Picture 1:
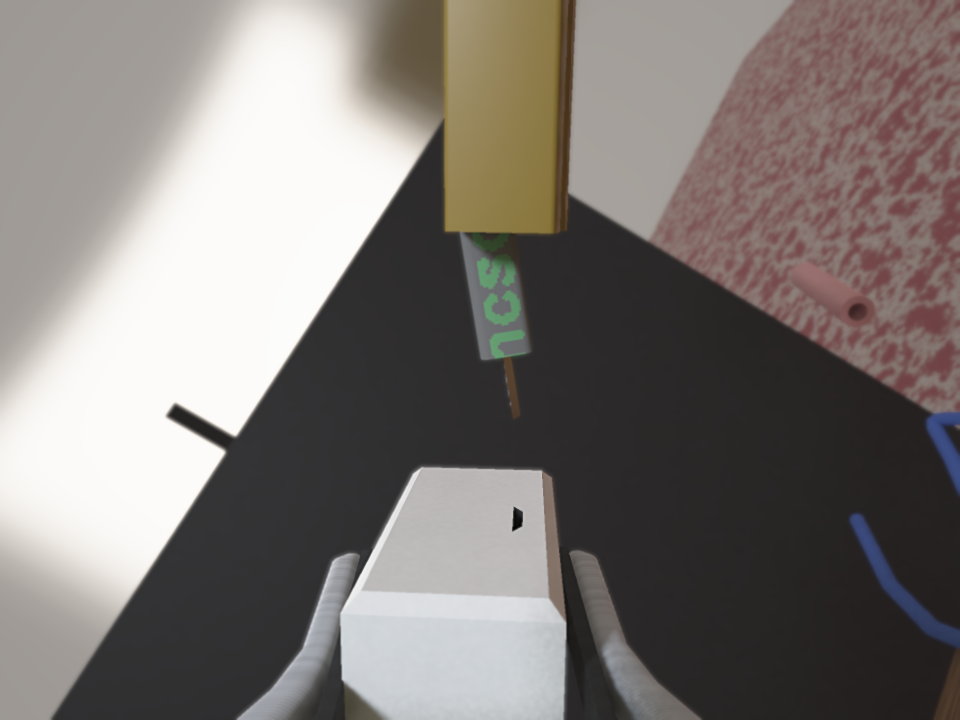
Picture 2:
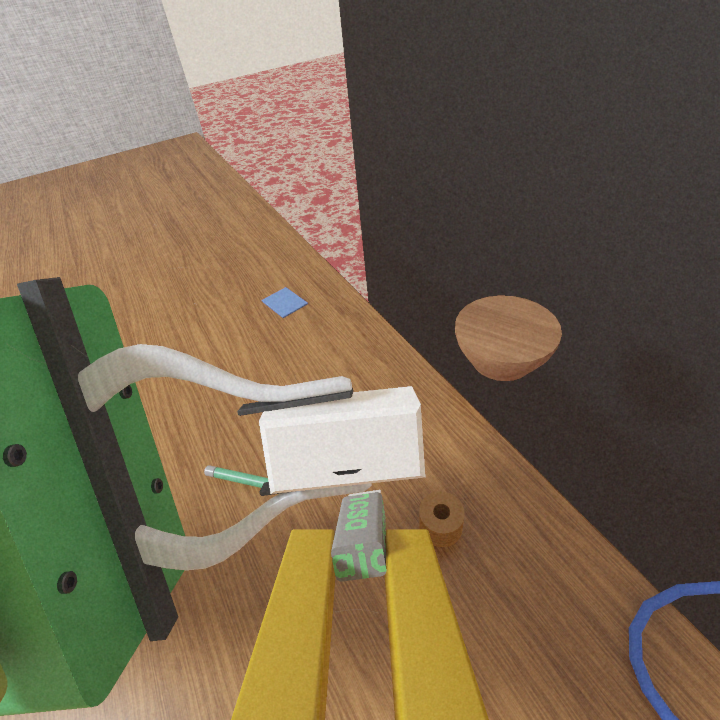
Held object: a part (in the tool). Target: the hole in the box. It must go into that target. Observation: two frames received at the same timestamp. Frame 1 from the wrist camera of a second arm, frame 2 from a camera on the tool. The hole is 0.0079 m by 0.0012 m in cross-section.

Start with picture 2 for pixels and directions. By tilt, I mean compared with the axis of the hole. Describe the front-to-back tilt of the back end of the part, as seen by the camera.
Leaning toward the camera

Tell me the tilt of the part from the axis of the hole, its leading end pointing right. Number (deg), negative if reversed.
4

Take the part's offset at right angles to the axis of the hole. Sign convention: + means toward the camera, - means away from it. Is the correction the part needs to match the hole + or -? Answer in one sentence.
The correction is -.

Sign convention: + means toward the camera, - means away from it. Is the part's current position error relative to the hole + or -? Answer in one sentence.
The error is +.

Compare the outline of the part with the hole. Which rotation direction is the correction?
Clockwise

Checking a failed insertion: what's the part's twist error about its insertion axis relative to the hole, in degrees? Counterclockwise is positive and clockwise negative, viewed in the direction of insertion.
4°

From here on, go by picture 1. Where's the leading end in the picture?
[515, 411]

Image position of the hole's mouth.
[517, 518]

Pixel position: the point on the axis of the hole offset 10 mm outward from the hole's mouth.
[519, 434]

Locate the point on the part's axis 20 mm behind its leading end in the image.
[488, 241]

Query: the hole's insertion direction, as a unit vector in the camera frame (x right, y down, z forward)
[-0.01, 0.99, 0.15]

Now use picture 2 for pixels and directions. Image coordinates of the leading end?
[364, 493]

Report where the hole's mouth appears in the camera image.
[347, 472]

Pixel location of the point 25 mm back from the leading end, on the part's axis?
[359, 550]

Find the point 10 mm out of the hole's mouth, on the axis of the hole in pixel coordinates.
[347, 493]

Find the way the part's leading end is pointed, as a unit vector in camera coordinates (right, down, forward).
[0.05, -0.09, 0.99]

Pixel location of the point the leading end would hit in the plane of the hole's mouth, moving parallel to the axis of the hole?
[362, 468]

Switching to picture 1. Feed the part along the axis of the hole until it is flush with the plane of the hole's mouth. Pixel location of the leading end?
[513, 506]

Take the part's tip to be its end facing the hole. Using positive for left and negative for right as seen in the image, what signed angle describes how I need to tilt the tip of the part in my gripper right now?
9°
